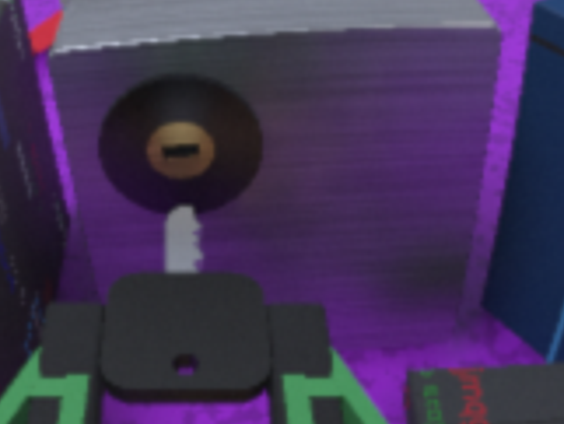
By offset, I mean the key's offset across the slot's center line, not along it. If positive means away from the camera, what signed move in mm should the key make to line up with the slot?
-7 mm
